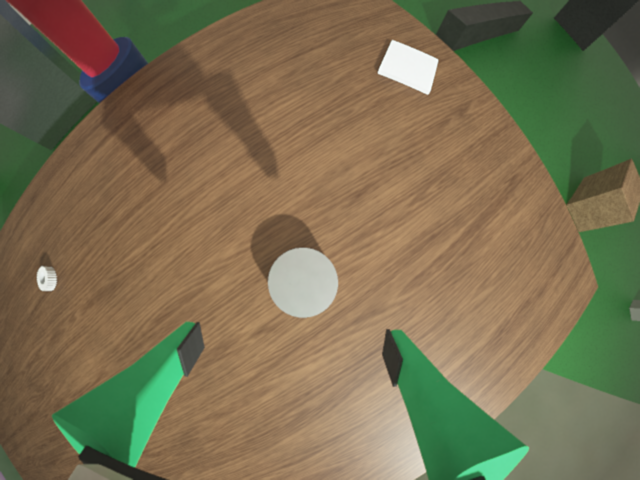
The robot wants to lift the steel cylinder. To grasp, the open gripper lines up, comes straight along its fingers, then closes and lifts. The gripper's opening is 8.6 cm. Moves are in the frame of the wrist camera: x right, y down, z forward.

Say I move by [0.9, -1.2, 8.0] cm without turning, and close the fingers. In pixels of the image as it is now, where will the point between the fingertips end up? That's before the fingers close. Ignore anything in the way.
[314, 286]

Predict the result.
It's held firmly, and lifts cleanly.

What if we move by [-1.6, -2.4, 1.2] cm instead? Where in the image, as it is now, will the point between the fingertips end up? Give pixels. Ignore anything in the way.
[259, 286]

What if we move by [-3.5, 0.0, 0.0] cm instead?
[218, 337]

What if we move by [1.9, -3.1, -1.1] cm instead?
[333, 279]

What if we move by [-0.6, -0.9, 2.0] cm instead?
[282, 312]

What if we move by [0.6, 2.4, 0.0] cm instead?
[304, 387]
